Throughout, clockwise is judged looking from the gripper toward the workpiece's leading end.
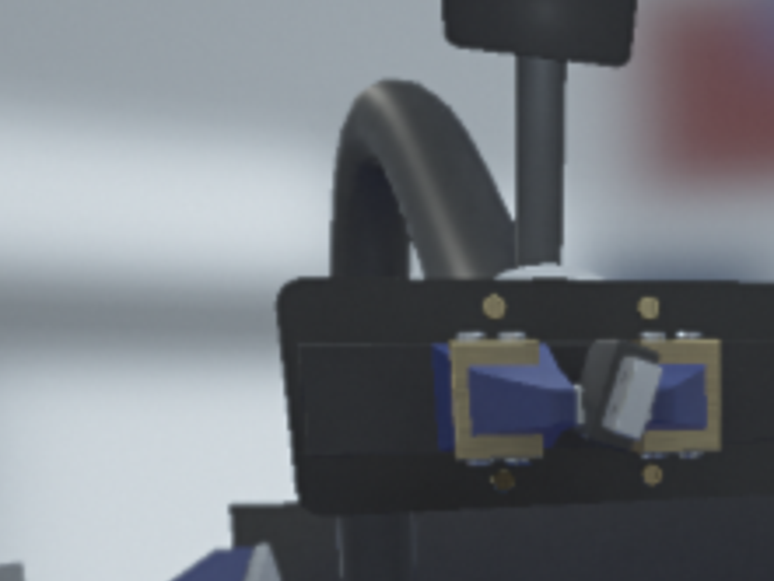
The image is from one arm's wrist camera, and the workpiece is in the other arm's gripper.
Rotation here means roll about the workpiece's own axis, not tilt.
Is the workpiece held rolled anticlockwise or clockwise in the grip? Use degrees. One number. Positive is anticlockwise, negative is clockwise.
19.5
